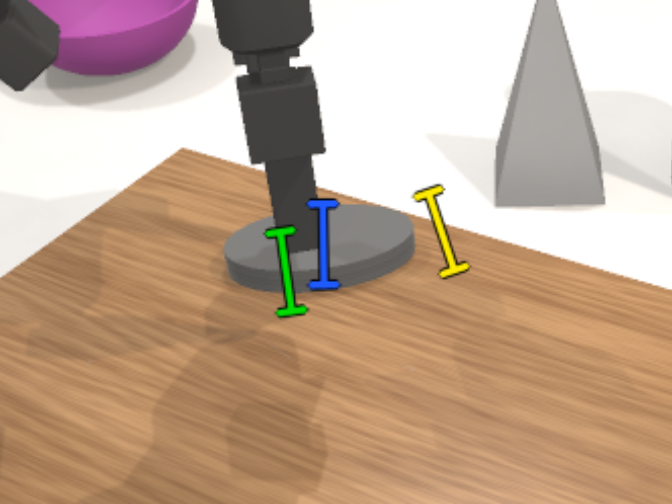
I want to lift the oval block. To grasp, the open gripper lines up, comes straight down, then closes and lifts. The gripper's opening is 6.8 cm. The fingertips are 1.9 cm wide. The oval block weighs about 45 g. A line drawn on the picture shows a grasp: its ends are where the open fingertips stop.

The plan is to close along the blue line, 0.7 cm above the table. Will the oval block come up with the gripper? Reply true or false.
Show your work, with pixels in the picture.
Open fingertips: (322, 204) and (324, 284)
Way in: clear.
The fingers overlap it by 0.7 cm from their tips.
Width at the pads: 5.2 cm
Once gripped, the pads press on it head-on.
Weight: about 45 g
Center of mass: (320, 247), 0.2 cm horizontally from the middle of where it's gripped
The pads can hold that.
Answer: true
